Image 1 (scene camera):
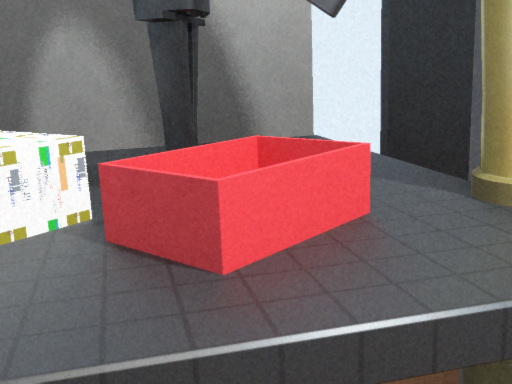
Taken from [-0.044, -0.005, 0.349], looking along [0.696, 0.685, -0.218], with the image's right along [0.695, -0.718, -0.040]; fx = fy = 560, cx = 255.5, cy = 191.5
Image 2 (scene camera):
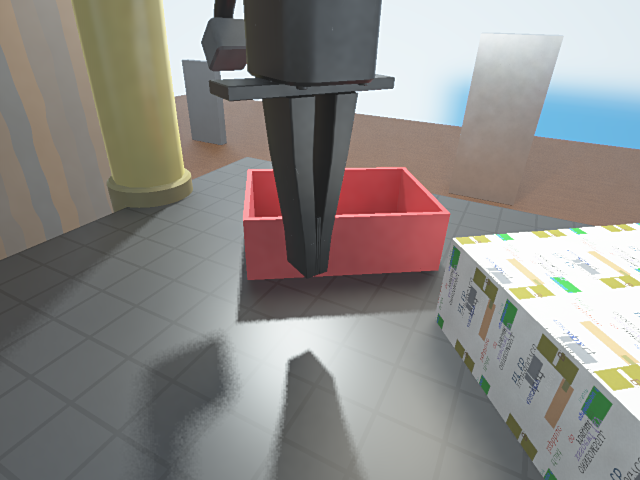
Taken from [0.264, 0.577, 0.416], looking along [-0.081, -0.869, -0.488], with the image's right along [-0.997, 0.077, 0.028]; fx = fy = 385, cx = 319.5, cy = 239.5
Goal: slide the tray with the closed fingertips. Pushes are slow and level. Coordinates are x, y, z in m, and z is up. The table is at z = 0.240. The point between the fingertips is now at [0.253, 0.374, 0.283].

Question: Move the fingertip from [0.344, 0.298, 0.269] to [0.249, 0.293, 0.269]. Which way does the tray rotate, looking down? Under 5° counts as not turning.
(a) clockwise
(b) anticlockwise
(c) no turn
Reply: b
